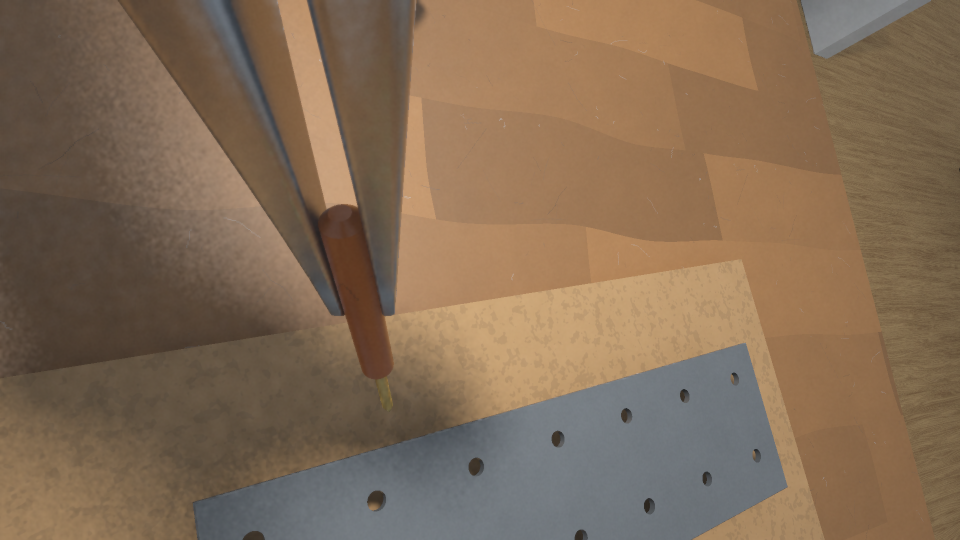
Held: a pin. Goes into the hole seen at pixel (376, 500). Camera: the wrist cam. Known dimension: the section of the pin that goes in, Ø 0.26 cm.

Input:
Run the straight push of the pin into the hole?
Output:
No. Tilt the pin's rear end 17 deg toward the bottom of the picture and 29 deg to the far side, pivoting on its leading end. Shift the pin 21 mm toward the bottom of the picture and 7 mm to the far side. Then guide it straight in.
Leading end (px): [389, 411]
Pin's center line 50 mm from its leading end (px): [359, 294]
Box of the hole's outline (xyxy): [367, 490, 386, 511]
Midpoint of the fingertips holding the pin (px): [365, 304]
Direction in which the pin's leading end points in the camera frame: [-0.03, 0.61, 0.80]
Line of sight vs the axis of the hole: 20 deg
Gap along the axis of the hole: 16 mm
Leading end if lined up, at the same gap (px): [397, 508]
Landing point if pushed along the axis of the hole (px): [369, 412]
